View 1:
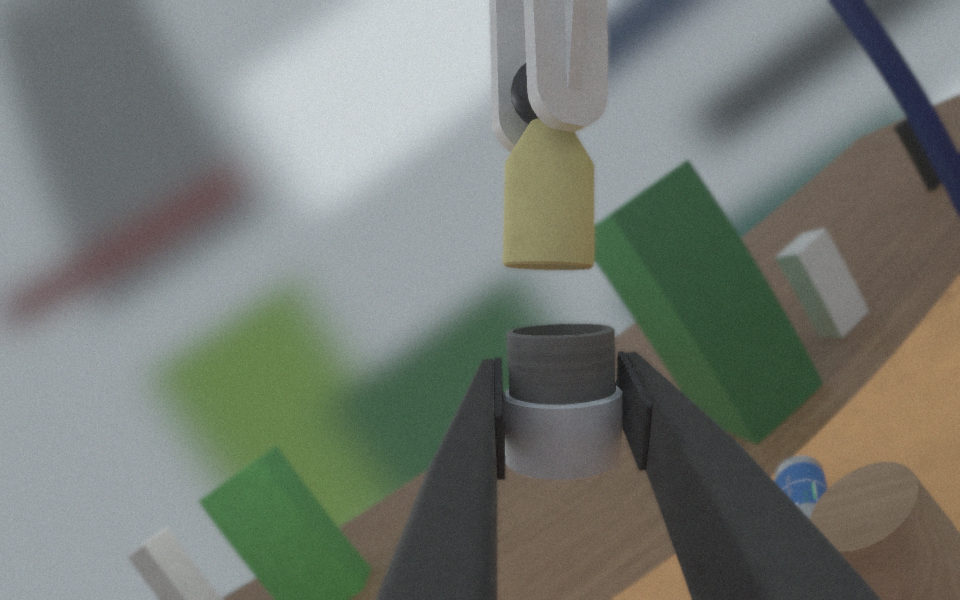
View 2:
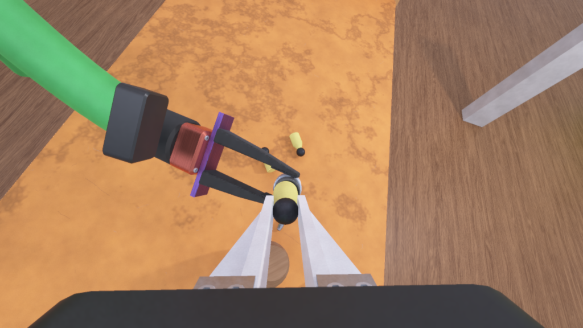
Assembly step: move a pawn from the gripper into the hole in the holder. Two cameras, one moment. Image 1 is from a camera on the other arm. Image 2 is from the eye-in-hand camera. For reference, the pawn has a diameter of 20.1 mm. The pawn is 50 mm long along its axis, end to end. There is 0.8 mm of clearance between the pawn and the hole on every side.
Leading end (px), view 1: [548, 267]
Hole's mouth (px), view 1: [560, 329]
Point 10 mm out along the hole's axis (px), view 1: [558, 284]
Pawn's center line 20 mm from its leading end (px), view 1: [549, 178]
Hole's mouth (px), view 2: [286, 192]
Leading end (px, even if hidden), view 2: [285, 192]
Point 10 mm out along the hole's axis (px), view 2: [286, 194]
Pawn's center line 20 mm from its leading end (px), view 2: [285, 200]
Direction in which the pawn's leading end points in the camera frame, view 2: [-0.03, -0.19, 0.98]
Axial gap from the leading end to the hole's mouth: 14 mm
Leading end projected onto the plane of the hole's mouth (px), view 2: [286, 189]
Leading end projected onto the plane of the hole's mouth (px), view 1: [550, 330]
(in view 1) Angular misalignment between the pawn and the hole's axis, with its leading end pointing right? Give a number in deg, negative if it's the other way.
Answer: -4
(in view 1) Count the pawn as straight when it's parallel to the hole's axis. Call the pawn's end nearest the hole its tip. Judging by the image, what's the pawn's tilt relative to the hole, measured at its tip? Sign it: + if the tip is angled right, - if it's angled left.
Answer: -4°
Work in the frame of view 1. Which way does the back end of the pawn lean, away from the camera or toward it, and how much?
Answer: Away from the camera, 4 degrees.
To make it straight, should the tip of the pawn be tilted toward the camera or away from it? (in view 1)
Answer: The tip should be tilted 4° away from the camera.
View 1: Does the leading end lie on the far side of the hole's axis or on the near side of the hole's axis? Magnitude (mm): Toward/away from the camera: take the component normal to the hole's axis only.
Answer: 2 mm to the near side
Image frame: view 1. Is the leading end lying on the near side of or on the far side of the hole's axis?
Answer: Near side
